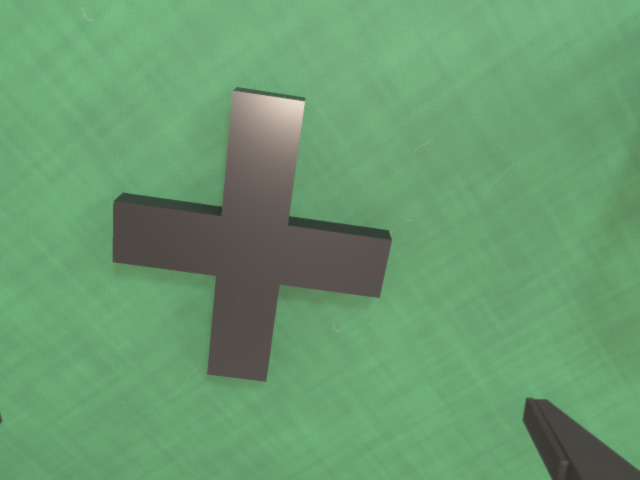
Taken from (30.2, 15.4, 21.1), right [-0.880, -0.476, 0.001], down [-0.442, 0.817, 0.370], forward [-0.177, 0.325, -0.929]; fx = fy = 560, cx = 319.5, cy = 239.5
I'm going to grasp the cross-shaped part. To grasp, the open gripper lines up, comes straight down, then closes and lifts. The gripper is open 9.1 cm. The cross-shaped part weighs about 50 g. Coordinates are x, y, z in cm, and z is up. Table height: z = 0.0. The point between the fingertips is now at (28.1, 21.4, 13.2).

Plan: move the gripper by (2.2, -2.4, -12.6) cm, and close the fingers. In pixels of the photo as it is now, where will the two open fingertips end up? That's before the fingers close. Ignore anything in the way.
(142, 111) and (394, 111)

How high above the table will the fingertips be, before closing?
0.6 cm

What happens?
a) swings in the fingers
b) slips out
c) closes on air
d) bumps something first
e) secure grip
e
